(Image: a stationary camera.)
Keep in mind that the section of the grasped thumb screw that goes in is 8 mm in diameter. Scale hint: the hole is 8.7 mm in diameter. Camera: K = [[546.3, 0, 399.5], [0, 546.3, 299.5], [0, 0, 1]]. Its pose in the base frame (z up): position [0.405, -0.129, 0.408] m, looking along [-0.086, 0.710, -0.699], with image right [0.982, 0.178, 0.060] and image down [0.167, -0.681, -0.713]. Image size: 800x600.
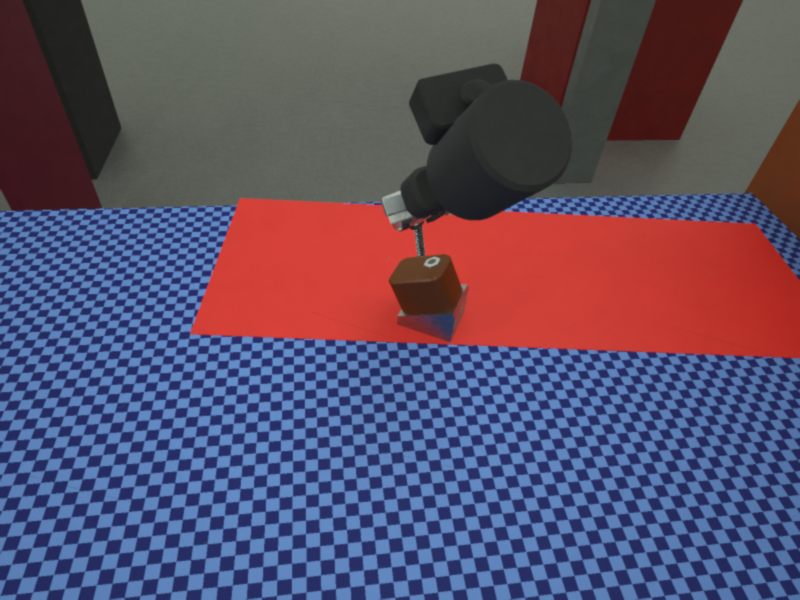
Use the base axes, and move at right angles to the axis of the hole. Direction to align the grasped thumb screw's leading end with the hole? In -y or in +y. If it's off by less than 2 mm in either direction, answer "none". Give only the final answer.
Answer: +y
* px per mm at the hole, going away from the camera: 0.5
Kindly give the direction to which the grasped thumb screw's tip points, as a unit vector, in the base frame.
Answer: [0.23, -0.21, -0.95]
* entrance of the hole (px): [431, 261]
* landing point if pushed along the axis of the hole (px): [425, 265]
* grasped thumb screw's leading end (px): [421, 255]
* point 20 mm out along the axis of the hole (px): [424, 244]
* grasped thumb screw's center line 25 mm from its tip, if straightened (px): [412, 233]
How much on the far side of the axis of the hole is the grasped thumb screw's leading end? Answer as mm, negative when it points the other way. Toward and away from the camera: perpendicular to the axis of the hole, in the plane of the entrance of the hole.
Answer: -2.6
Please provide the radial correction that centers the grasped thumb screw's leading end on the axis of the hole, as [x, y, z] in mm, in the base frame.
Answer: [5.3, 5.0, 2.0]
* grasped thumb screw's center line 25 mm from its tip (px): [418, 231]
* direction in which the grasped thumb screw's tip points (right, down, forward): [0.13, 0.86, 0.49]
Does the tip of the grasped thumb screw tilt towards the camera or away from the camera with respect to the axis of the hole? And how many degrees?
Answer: towards, 2 deg
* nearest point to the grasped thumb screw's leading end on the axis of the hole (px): [427, 251]
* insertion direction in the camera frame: [0.35, 0.77, 0.53]
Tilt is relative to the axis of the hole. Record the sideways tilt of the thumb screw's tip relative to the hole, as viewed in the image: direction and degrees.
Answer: Left, 14°
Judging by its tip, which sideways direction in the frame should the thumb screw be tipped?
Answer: Right
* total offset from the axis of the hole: 7.5 mm
